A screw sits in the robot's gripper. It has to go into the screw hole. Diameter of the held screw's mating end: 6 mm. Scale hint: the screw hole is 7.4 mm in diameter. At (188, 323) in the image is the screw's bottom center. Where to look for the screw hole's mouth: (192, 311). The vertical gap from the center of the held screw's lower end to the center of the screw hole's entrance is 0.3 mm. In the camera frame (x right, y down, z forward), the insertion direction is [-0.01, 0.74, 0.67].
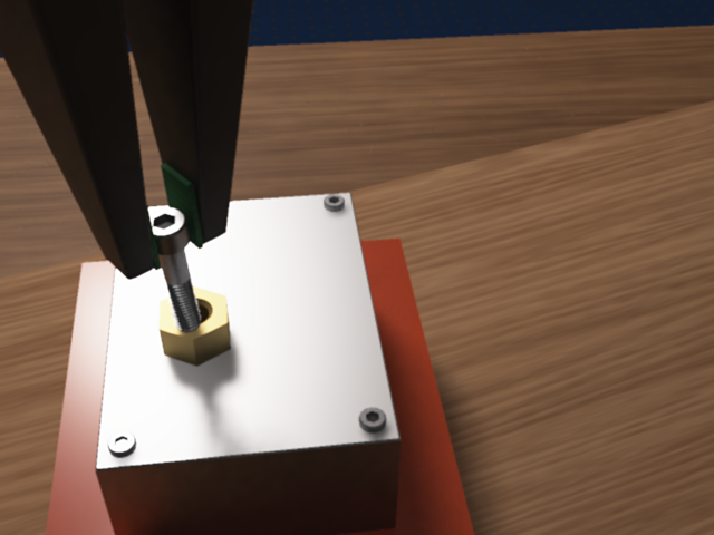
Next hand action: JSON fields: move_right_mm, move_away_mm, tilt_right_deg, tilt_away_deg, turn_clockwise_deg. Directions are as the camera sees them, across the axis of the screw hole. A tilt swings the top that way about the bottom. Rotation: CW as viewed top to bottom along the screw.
{"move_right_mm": 1.4, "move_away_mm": 4.0, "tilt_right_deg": 3, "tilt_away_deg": 3, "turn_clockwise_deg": 0}
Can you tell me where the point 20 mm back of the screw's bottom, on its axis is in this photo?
(174, 262)
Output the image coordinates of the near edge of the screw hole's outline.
(194, 322)
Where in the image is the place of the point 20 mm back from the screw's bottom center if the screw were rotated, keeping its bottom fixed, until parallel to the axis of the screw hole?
(177, 259)
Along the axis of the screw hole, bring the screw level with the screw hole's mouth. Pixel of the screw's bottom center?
(188, 324)
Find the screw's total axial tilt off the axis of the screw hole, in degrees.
4
